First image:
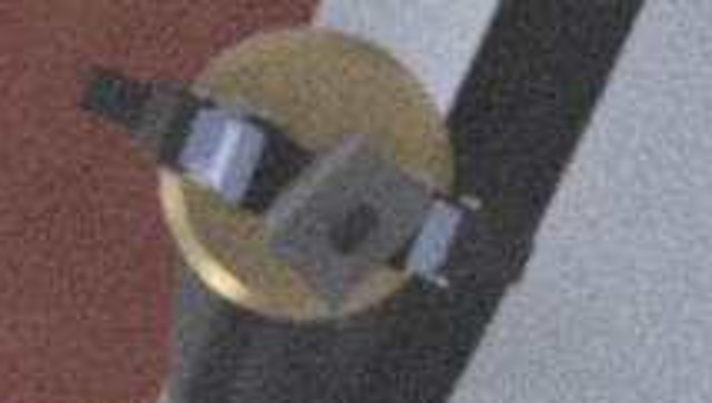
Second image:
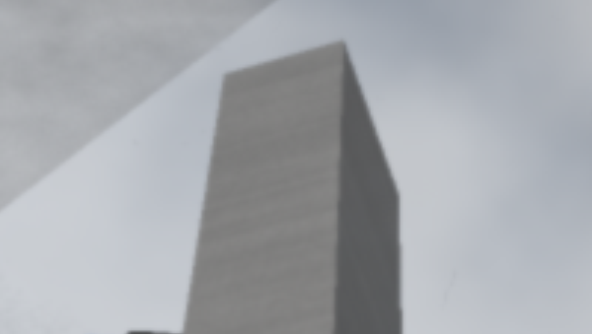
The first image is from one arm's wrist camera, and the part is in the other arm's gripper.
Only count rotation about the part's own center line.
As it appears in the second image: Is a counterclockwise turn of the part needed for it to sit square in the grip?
No
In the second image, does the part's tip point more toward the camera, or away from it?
Away
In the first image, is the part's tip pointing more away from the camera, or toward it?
Toward
